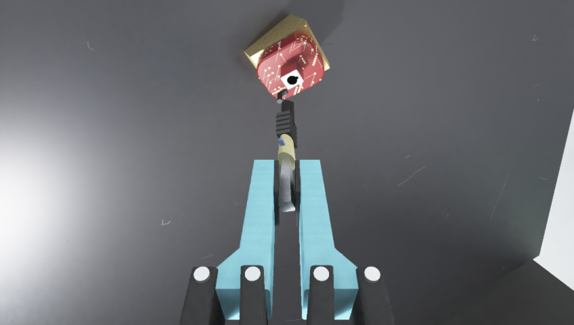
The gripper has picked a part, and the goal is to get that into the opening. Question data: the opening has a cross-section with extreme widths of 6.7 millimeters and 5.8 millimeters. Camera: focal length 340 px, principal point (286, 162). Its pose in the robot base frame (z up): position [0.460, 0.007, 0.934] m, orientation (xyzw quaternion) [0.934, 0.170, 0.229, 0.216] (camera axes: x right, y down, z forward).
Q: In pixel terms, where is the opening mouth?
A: (292, 80)

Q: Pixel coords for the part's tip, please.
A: (286, 103)

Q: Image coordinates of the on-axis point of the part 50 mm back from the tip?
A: (286, 188)

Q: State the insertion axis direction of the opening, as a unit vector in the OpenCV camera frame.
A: [0.00, -0.69, 0.72]

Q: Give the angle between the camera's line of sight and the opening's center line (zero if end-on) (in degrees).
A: 30 degrees

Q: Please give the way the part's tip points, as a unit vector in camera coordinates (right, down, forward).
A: [0.00, -0.82, 0.57]

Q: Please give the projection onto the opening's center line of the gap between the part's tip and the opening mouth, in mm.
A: 23.8 mm

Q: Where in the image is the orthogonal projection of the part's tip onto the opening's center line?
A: (292, 104)

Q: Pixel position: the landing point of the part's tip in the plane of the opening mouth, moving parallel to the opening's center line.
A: (286, 79)

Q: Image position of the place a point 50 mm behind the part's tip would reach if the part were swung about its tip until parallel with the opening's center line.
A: (286, 174)

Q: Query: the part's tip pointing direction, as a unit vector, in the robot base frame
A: [0.11, 0.51, -0.85]

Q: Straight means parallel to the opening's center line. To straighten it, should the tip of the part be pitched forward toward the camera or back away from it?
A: The tip should be pitched back away from the camera.

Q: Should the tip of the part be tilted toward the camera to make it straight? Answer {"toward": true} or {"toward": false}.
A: {"toward": false}

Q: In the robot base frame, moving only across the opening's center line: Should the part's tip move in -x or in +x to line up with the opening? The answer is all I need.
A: +x

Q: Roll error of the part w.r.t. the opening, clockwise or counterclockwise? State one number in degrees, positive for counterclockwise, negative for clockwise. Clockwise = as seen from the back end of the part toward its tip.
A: -15

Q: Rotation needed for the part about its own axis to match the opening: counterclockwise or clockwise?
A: Counterclockwise

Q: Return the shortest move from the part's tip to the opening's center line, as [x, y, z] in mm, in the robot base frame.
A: [2.9, 0.7, 0.9]

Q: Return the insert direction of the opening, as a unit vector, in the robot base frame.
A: [0.21, 0.36, -0.91]
